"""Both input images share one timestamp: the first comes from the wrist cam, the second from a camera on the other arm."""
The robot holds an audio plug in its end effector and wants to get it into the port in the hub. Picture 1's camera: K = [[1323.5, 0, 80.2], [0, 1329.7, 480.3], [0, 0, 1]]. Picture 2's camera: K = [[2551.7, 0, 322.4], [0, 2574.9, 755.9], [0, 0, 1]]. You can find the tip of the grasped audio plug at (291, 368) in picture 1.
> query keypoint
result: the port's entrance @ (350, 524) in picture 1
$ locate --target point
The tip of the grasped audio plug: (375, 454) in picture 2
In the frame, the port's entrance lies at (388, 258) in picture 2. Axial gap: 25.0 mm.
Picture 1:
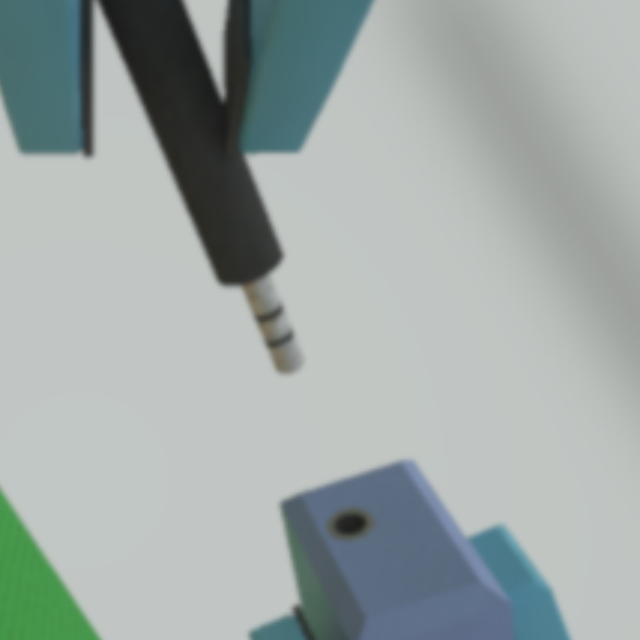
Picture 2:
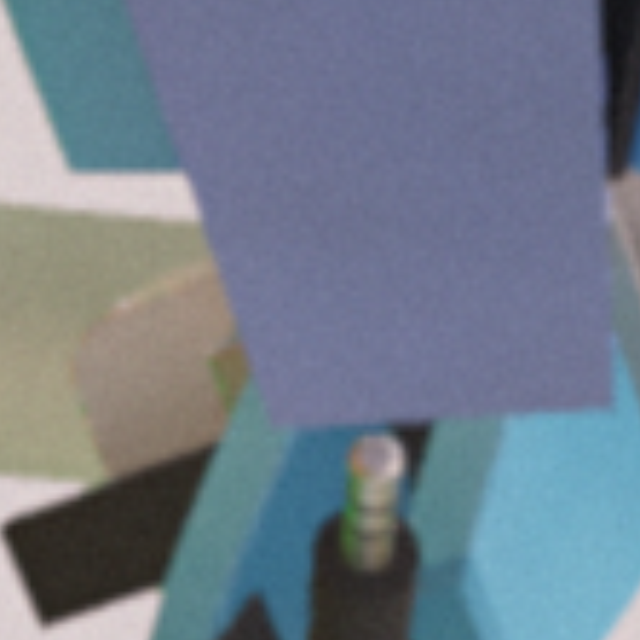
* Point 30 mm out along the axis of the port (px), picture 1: (316, 326)
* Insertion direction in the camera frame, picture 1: [0.25, 0.77, 0.59]
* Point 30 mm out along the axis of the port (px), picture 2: (434, 471)
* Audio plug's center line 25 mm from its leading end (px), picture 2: (359, 621)
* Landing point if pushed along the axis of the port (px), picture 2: (328, 273)
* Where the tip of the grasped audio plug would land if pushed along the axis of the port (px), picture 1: (322, 529)
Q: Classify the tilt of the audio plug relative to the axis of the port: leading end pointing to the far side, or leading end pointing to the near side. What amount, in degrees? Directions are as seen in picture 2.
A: Far side, 4°
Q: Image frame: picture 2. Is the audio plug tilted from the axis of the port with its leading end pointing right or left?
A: Right
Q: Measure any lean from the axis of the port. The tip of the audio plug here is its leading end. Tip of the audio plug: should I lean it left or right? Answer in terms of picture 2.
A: Left.
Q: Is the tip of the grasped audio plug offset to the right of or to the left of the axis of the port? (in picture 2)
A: Left
